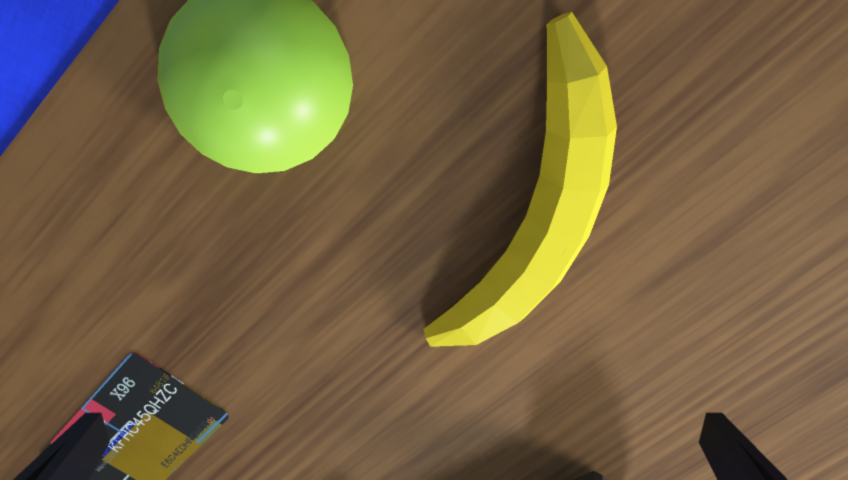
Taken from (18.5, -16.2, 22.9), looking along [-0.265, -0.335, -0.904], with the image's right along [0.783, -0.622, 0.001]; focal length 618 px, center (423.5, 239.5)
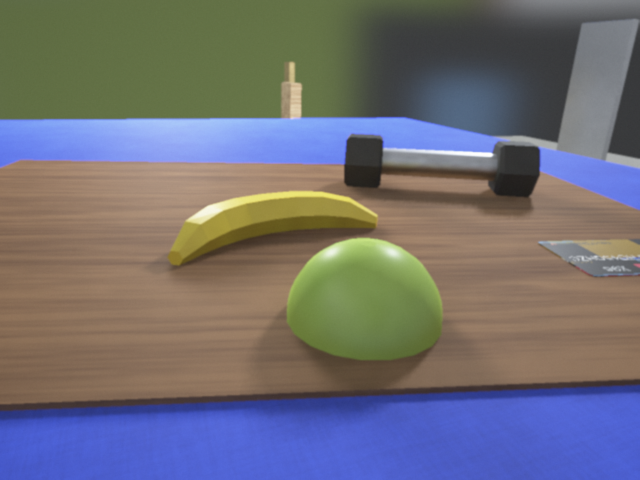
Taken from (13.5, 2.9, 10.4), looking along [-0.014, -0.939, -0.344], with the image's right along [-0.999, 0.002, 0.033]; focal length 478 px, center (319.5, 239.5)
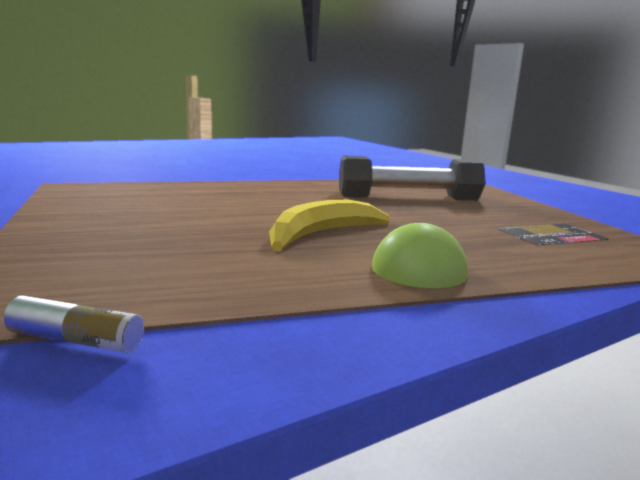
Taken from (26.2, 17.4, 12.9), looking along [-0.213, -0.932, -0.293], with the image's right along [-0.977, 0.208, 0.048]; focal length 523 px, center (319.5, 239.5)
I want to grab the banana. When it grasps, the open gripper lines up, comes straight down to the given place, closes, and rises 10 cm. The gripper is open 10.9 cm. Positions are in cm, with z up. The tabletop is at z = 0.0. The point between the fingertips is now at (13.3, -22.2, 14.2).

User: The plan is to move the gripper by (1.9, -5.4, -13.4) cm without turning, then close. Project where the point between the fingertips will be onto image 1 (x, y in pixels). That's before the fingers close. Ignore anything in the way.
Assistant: (536, 251)

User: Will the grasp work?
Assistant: Yes.

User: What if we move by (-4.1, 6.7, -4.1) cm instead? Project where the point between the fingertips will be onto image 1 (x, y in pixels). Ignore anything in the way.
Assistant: (78, 206)

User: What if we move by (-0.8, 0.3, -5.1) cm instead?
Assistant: (379, 294)

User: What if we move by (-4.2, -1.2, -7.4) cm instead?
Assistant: (332, 350)
